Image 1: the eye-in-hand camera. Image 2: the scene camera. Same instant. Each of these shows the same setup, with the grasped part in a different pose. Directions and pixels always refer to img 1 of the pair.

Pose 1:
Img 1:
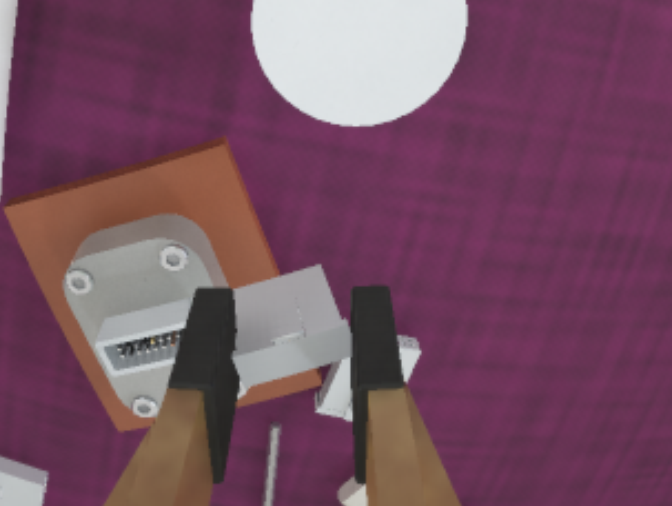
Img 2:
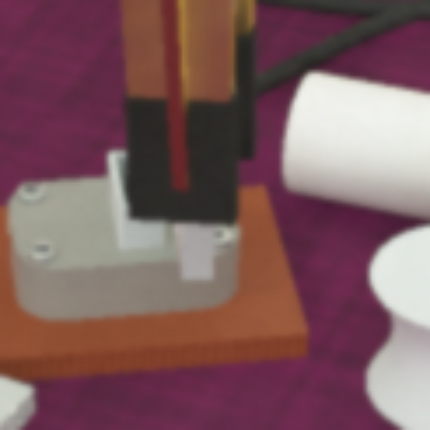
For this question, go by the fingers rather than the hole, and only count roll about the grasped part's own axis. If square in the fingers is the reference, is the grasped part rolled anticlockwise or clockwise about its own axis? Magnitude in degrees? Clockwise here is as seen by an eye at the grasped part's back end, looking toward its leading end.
14° anticlockwise
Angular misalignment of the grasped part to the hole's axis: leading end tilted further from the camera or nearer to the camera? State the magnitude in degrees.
3° further
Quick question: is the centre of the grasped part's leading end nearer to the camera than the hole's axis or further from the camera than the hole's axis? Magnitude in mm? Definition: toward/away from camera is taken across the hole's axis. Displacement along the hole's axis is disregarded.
21.3 mm nearer
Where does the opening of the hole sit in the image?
(149, 350)
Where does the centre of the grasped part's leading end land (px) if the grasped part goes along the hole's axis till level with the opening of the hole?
(279, 283)

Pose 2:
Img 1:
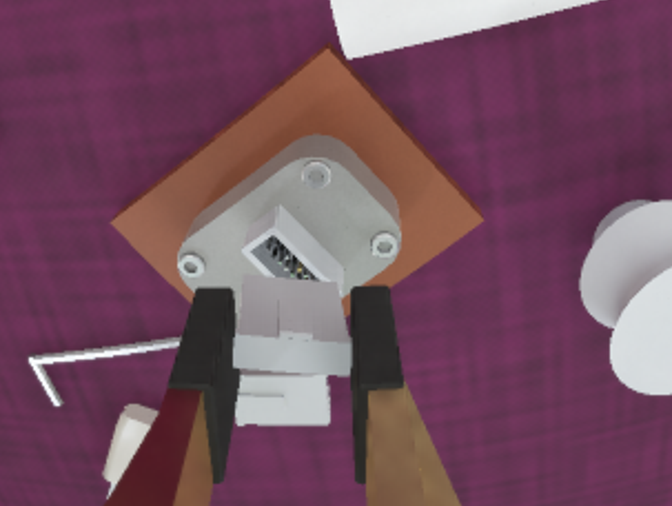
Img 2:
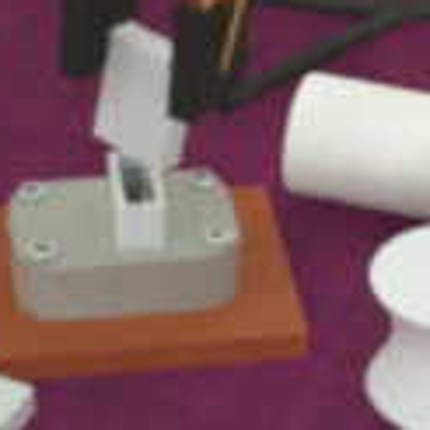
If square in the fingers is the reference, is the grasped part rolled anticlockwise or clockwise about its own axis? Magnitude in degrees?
8° clockwise
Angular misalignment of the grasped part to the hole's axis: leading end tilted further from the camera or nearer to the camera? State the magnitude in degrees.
8° further
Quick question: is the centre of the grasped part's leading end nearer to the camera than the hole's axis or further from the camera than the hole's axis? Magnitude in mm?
0.1 mm nearer
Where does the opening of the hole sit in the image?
(292, 273)
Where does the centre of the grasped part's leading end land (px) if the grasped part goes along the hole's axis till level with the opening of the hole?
(292, 273)

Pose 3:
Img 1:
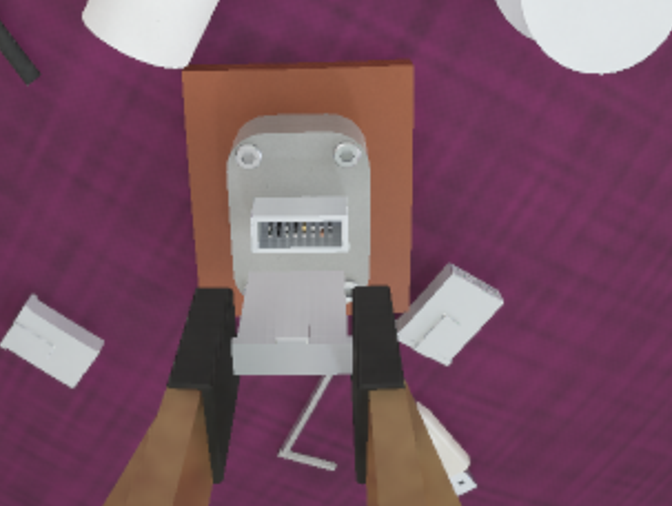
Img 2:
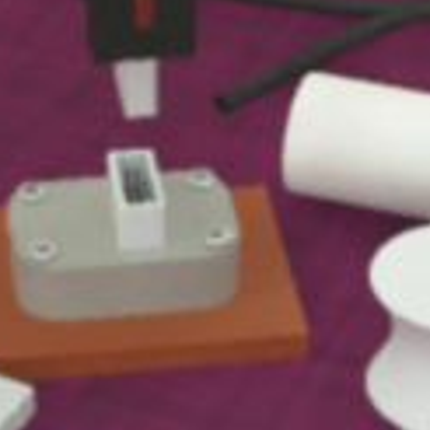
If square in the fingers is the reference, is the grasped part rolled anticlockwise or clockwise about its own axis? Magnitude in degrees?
0°
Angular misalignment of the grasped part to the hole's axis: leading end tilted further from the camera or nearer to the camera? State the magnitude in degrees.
0°
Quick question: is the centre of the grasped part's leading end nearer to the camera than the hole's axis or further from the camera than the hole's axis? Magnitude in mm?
0.0 mm
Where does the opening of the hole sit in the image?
(299, 234)
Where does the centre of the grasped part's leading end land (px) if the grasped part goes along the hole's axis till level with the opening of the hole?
(299, 234)

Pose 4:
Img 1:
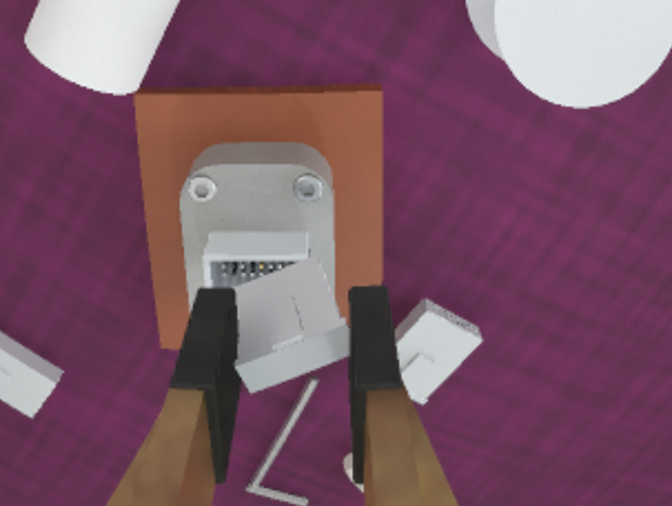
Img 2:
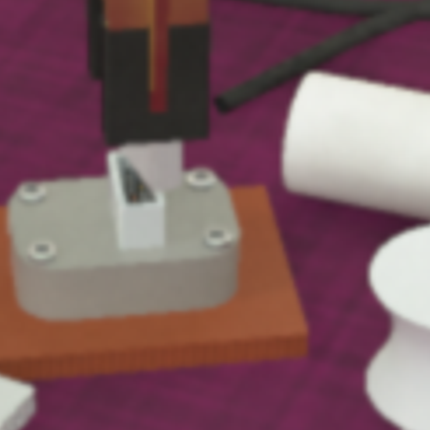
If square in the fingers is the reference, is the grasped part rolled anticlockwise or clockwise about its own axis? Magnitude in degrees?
20° anticlockwise
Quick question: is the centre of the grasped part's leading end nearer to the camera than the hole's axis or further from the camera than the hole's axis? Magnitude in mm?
2.6 mm nearer
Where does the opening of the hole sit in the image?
(256, 274)
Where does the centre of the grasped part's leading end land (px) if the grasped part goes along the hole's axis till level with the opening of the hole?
(279, 266)

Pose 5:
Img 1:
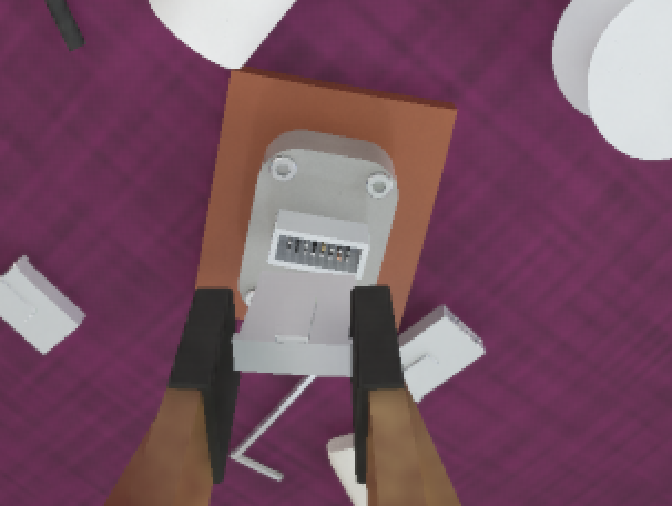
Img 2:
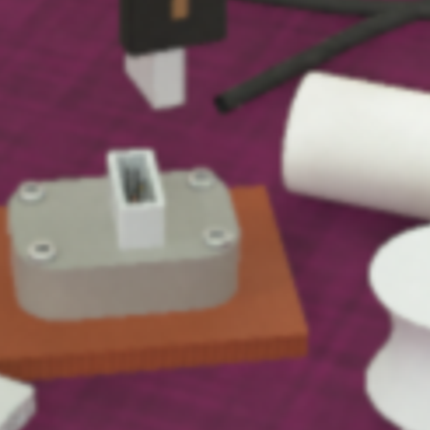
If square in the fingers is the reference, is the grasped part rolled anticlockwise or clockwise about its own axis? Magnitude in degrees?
0°
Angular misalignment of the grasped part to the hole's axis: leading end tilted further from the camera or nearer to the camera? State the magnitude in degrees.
1° further
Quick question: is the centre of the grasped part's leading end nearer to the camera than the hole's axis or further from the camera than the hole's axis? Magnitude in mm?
4.6 mm nearer
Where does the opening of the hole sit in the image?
(318, 254)
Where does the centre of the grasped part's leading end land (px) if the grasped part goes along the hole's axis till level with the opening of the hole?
(313, 237)
